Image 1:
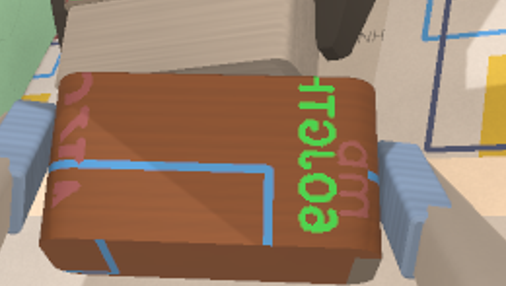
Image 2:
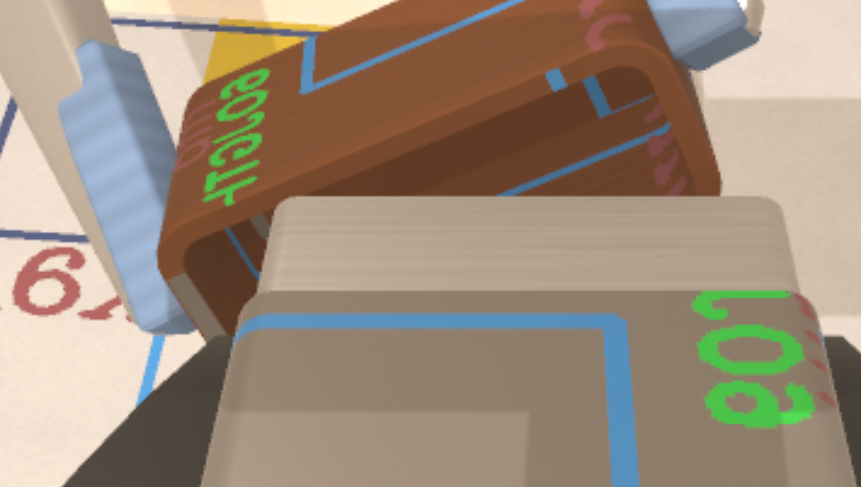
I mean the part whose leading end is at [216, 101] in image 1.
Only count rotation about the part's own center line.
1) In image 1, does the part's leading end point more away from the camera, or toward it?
Away
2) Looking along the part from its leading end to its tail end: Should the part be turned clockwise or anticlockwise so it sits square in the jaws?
Anticlockwise
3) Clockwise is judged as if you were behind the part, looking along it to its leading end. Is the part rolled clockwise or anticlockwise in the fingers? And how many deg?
Anticlockwise, 7°
